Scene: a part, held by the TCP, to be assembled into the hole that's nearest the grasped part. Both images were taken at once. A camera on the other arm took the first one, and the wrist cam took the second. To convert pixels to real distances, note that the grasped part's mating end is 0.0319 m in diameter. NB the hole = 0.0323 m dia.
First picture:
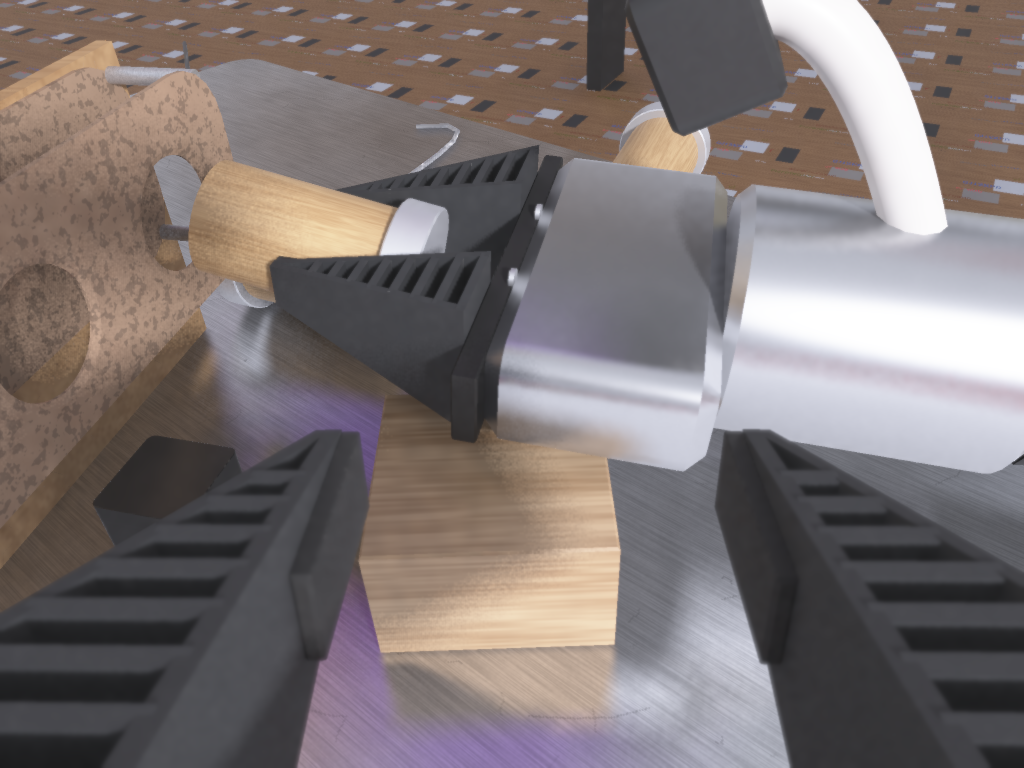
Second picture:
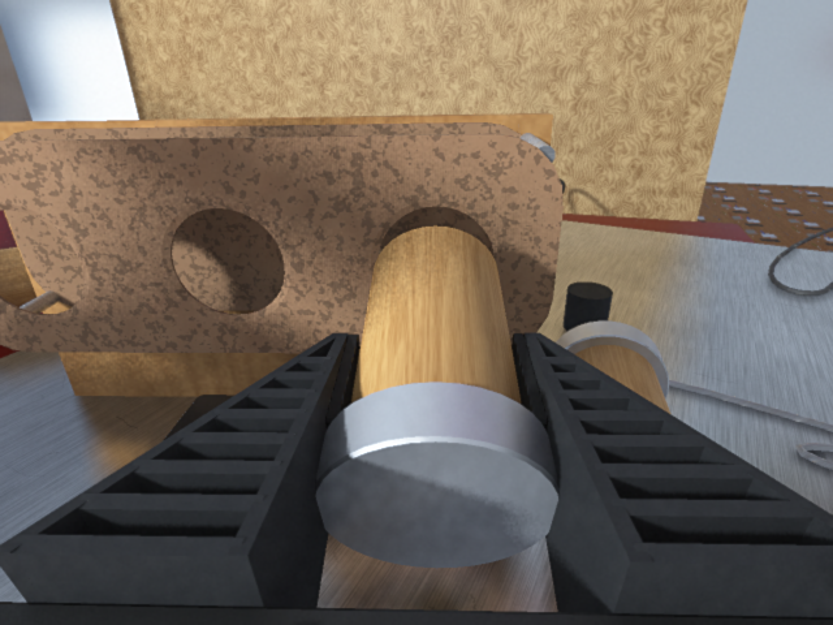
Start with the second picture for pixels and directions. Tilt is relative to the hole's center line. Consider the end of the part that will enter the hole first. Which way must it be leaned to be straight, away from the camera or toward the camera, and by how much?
Away from the camera, 13°
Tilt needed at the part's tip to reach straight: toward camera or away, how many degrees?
Away, 13°
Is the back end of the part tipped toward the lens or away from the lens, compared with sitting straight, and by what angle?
Away from the lens, 13°
